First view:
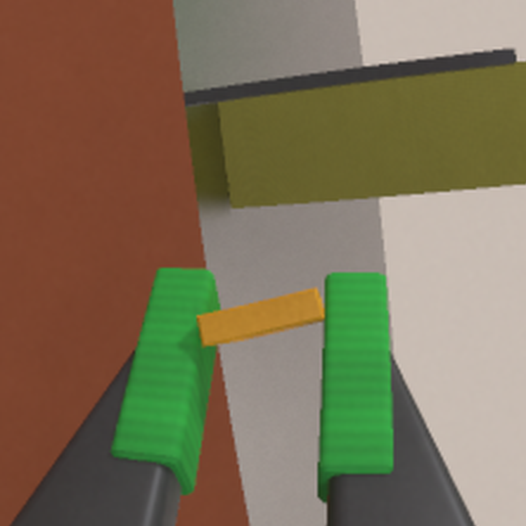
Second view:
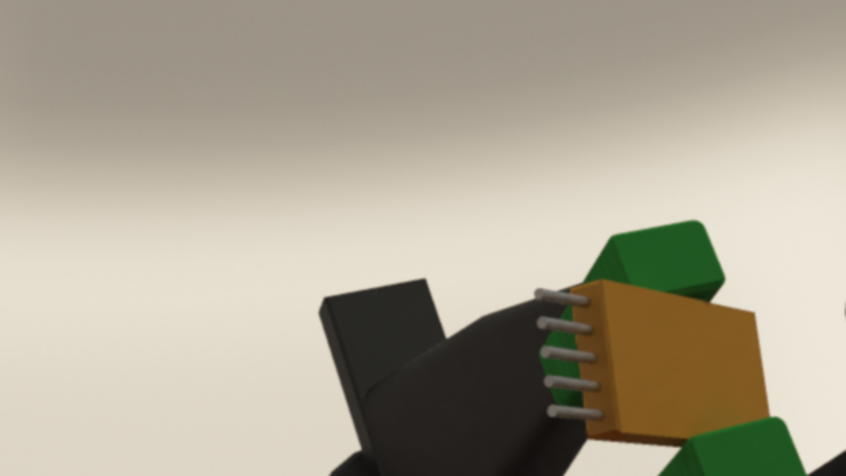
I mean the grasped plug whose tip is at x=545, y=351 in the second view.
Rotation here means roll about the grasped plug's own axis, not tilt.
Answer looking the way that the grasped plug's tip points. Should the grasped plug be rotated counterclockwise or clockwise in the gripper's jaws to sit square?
clockwise
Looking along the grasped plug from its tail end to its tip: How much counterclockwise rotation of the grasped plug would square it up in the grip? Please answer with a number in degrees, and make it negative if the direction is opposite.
-15.3
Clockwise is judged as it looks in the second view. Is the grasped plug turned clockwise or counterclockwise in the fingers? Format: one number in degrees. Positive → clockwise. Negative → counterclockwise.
+15.3
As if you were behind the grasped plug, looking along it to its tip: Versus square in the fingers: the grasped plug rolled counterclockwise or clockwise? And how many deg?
15.3° counterclockwise
